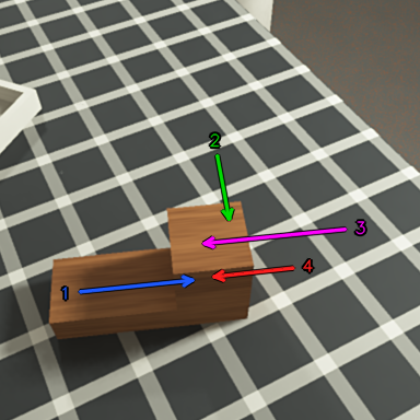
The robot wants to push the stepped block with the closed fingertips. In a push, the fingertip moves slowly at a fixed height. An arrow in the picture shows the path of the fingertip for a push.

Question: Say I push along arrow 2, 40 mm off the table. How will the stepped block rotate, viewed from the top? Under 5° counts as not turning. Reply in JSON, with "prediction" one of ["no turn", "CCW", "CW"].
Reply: {"prediction": "CW"}
